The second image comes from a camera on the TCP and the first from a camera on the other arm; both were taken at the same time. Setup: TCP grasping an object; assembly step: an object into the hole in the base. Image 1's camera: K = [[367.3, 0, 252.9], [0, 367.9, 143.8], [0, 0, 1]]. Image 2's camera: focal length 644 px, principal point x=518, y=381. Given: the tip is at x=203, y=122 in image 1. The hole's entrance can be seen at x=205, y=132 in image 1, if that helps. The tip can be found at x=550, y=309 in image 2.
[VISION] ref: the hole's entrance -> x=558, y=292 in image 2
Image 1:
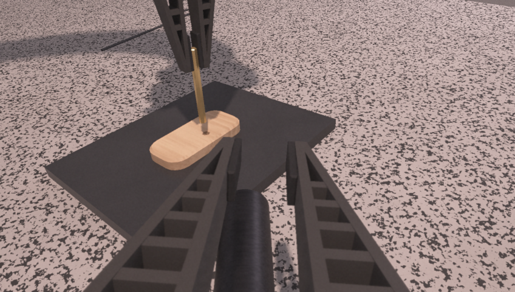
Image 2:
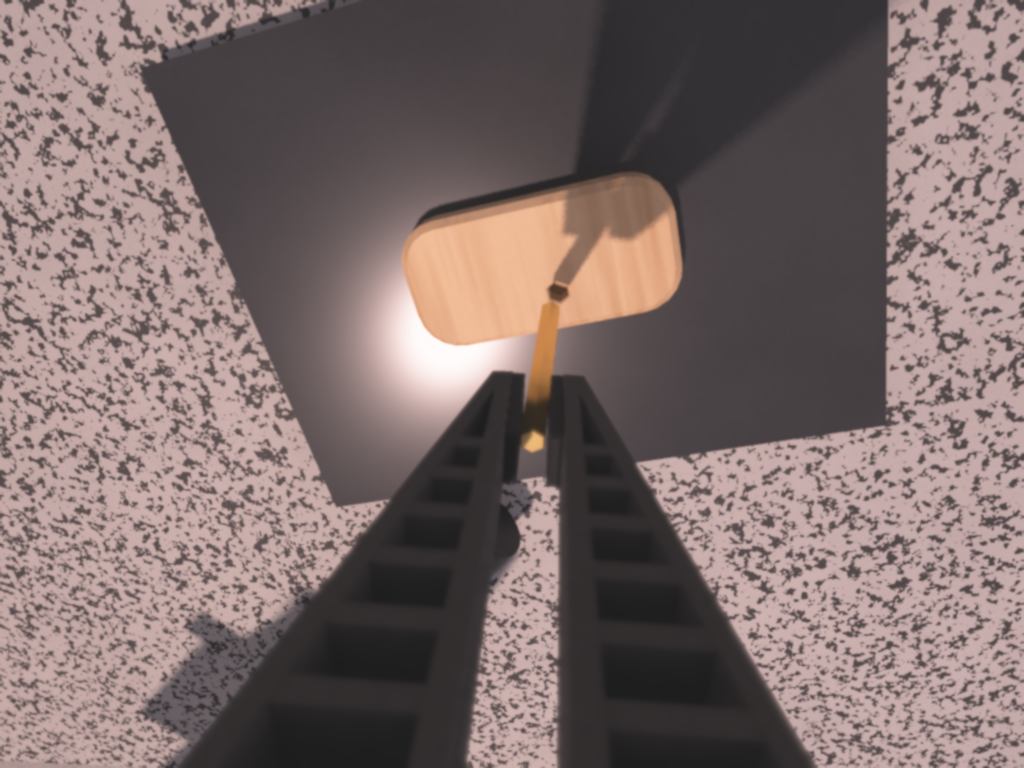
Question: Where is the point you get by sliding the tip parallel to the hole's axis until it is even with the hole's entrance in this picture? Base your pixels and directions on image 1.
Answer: x=204, y=134
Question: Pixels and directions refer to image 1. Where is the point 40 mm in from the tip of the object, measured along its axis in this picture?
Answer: x=194, y=63
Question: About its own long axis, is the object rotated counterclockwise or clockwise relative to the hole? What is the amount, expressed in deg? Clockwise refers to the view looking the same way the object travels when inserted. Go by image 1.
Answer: clockwise, 16°
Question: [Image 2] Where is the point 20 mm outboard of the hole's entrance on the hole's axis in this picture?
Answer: x=554, y=324
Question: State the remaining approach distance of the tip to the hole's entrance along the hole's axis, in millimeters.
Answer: 9 mm
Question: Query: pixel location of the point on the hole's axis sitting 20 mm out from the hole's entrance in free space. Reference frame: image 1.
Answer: x=201, y=105
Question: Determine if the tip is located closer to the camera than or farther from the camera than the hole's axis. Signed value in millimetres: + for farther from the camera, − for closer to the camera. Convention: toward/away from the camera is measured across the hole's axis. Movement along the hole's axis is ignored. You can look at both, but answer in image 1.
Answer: -1
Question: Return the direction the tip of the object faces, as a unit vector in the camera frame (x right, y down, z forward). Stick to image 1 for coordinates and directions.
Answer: [0.03, 0.79, 0.61]
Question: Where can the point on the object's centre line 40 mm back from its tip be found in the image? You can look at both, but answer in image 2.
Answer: x=536, y=409
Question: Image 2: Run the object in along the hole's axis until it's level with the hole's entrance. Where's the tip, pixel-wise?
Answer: x=552, y=295
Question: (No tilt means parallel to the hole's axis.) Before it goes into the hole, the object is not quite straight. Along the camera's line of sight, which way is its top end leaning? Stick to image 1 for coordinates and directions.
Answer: Toward the camera
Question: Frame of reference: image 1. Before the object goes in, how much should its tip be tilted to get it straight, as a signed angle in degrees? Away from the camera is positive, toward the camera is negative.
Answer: -4°
